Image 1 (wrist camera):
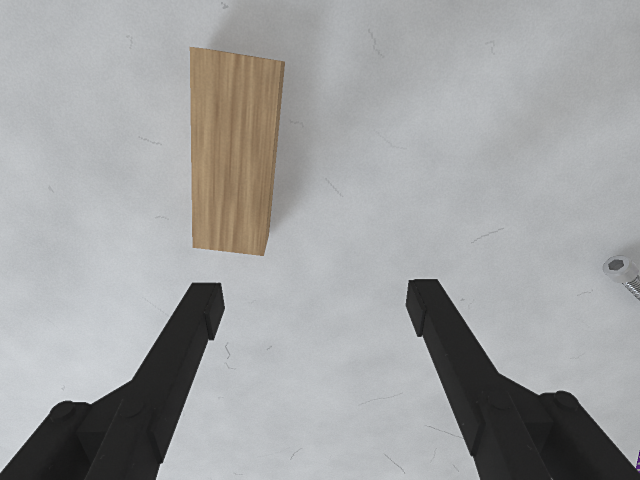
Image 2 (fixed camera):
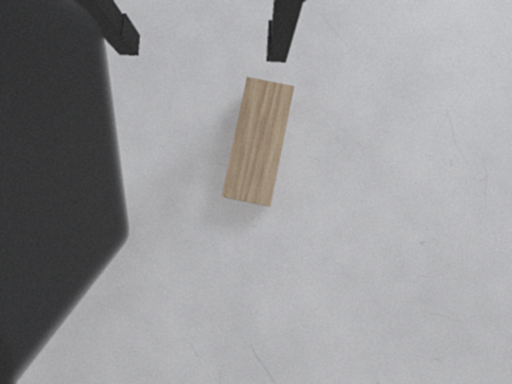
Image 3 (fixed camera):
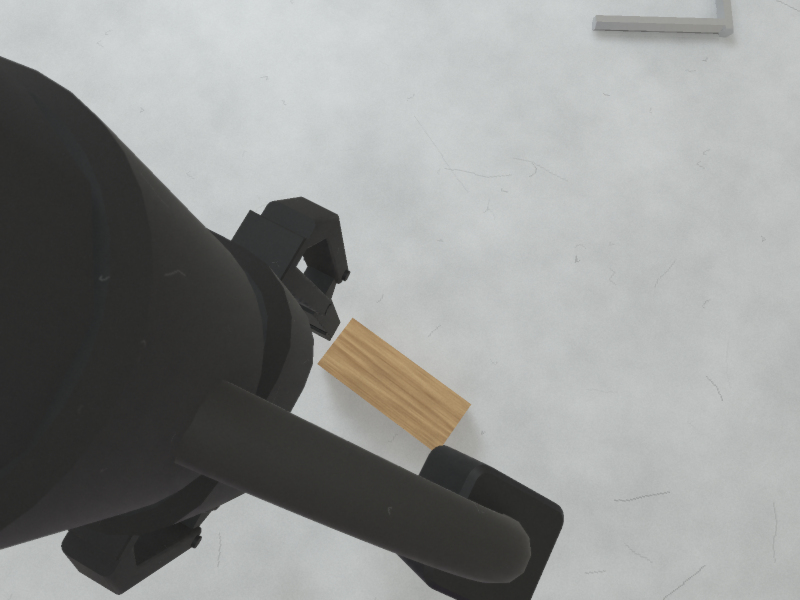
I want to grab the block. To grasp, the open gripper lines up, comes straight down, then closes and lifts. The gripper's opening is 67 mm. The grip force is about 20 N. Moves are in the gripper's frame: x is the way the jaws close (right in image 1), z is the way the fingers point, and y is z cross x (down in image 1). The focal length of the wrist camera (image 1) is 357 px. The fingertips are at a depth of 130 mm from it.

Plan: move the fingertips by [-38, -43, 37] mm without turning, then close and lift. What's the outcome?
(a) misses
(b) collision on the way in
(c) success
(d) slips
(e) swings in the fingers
c

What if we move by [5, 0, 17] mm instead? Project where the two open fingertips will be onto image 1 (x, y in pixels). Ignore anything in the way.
[245, 271] and [410, 268]

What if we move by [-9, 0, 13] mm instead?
[209, 276] and [377, 273]
